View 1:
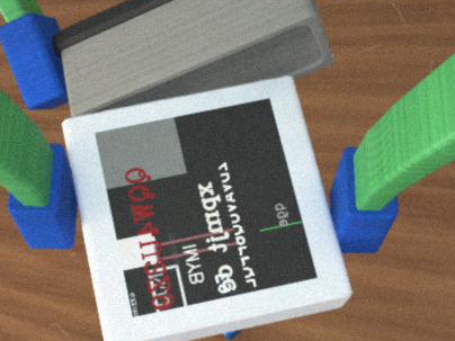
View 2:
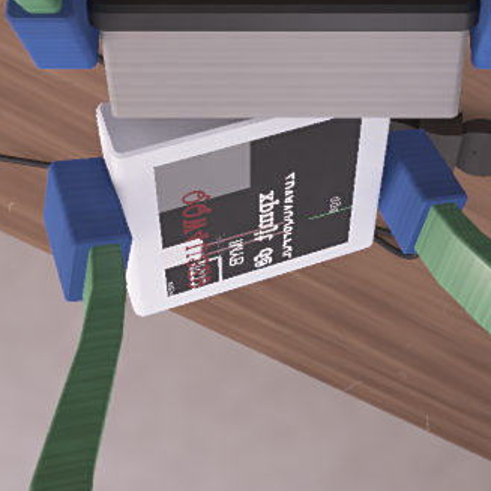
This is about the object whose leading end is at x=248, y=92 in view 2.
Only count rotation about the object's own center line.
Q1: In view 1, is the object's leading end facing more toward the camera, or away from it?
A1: away

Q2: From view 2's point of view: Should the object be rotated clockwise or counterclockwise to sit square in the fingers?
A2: clockwise

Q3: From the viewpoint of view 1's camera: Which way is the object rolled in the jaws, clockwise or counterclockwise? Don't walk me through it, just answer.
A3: clockwise

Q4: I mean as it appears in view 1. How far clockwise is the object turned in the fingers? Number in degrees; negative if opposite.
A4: 1.5
